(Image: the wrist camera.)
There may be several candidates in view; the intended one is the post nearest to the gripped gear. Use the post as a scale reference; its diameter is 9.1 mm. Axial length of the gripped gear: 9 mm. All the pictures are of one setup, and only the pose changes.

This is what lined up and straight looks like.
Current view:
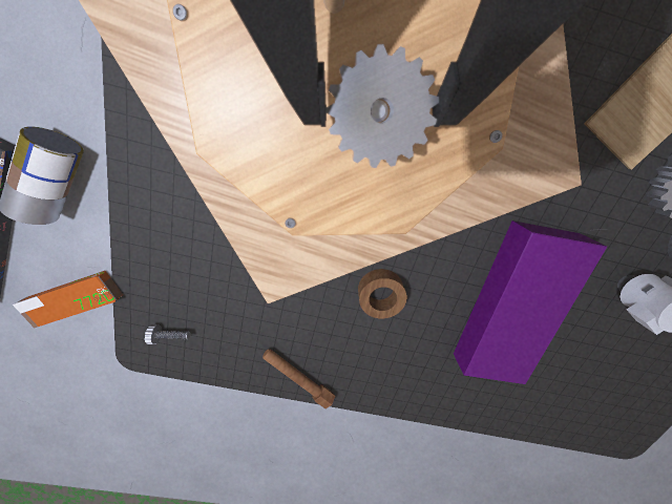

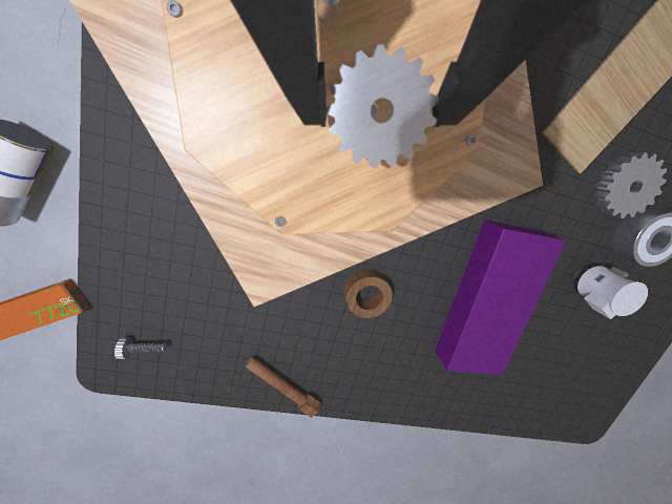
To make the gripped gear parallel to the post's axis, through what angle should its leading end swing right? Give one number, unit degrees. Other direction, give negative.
-7
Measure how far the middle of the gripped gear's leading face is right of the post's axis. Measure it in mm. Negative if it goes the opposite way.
1.1
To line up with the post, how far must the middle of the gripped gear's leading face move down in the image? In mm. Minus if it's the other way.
-0.9
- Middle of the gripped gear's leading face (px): [379, 111]
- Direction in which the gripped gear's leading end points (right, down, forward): [0.00, -0.39, 0.92]

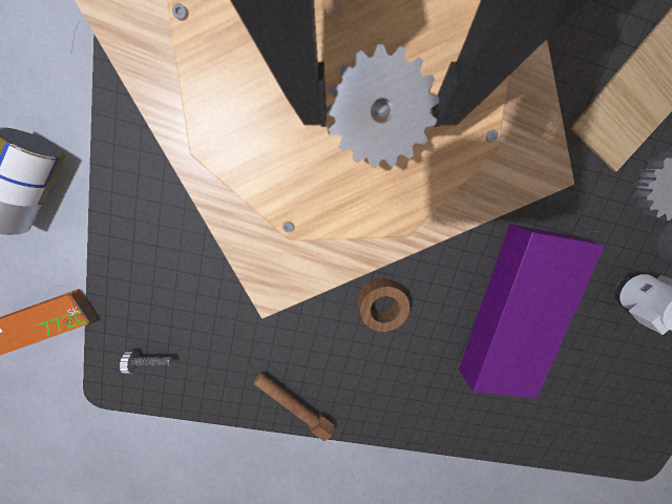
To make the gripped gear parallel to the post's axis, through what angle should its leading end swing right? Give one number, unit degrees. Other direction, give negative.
-4
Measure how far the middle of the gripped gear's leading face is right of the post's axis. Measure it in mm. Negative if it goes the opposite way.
-1.3
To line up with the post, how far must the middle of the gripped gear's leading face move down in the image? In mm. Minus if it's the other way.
-2.8
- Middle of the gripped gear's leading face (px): [379, 111]
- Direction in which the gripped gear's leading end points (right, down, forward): [0.00, -0.39, 0.92]

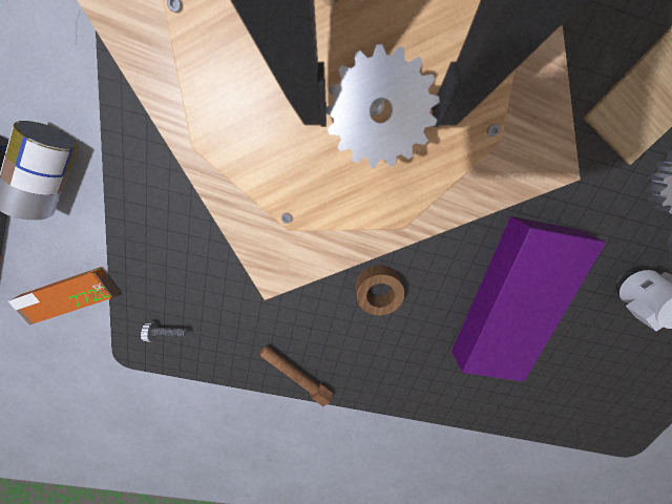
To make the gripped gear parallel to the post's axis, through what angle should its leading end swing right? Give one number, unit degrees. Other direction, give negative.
-5
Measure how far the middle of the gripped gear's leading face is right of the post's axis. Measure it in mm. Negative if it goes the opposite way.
2.2
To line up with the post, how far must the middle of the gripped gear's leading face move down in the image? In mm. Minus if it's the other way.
-3.0
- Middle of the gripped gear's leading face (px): [380, 111]
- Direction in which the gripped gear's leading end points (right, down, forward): [0.09, -0.39, 0.92]

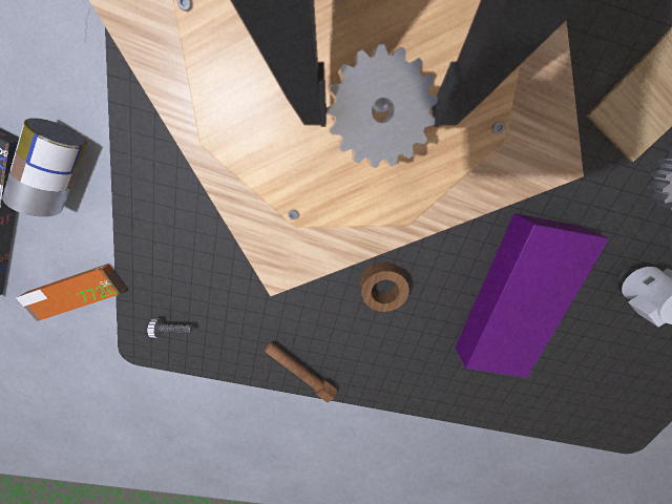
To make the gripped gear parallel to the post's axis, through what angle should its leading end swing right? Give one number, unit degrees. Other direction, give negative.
5
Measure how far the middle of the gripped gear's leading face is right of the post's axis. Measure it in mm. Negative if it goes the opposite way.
-2.2
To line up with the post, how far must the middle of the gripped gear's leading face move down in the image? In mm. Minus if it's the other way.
-4.3
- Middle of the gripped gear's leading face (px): [377, 111]
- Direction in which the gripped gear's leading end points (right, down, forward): [-0.09, -0.38, 0.92]

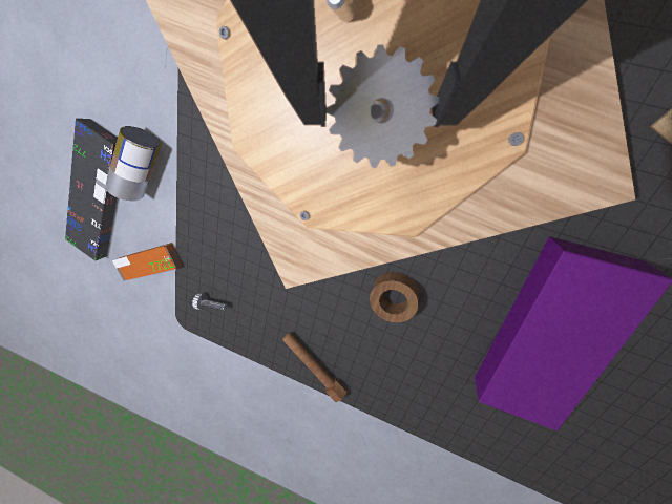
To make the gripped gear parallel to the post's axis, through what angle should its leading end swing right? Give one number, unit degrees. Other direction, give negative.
17
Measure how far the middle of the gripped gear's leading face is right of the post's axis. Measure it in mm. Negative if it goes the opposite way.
2.7
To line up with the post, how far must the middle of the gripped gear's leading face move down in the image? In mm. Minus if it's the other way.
-0.1
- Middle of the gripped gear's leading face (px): [379, 111]
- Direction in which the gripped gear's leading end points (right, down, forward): [0.00, -0.39, 0.92]

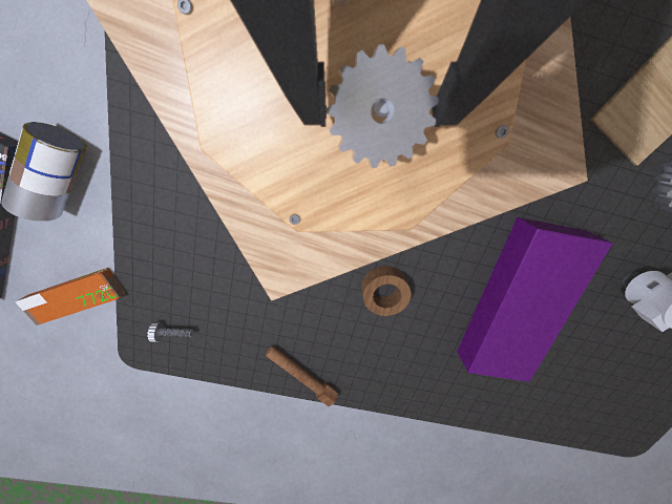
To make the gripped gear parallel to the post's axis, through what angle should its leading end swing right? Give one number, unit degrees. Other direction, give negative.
2
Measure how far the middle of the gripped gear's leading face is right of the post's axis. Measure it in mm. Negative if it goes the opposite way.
-2.8
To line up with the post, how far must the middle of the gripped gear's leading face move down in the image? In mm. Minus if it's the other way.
-2.2
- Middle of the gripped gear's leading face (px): [378, 110]
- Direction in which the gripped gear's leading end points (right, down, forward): [-0.04, -0.41, 0.91]
